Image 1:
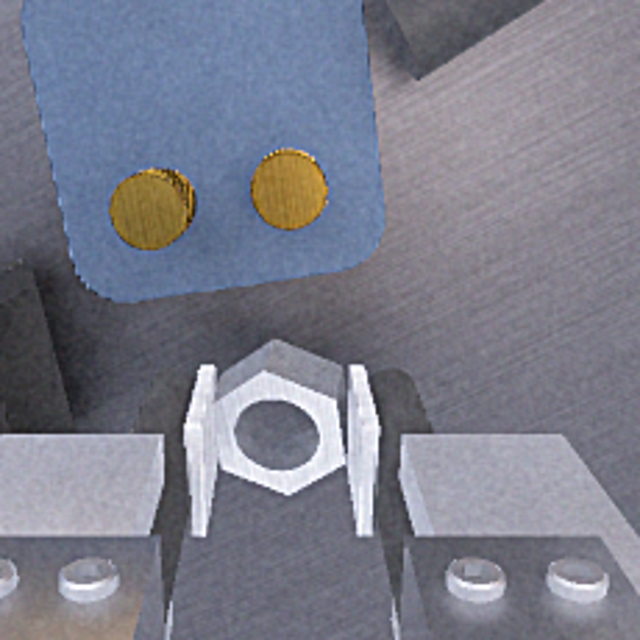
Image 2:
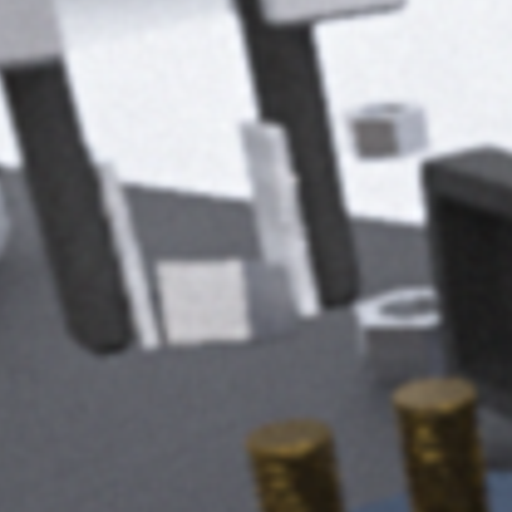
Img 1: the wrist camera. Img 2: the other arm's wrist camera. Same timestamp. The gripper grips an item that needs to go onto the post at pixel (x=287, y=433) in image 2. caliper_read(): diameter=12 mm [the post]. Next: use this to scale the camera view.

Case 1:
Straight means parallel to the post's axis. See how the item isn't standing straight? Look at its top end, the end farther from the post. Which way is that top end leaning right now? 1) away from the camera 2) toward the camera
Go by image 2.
1

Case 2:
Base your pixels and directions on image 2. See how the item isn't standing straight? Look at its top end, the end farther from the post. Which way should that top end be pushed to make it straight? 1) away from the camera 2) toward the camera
2

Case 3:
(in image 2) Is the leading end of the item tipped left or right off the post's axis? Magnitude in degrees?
left, 5 degrees

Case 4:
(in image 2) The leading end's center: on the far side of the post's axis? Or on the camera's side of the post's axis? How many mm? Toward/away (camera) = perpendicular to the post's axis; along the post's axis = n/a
far side, 31 mm

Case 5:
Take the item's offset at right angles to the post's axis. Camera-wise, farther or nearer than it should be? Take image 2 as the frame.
Farther

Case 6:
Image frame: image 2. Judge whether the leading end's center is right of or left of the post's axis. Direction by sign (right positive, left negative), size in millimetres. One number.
-6

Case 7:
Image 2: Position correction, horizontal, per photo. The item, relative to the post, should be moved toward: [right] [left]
Right
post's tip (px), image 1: (289, 191)
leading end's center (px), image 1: (287, 399)
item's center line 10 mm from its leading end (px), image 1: (276, 435)
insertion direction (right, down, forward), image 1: [0.00, -0.32, 0.95]
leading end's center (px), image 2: (220, 342)
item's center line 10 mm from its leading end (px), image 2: (211, 267)
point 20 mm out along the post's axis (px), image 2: (256, 275)
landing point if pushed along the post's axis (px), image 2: (225, 367)
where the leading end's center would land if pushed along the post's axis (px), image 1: (286, 393)
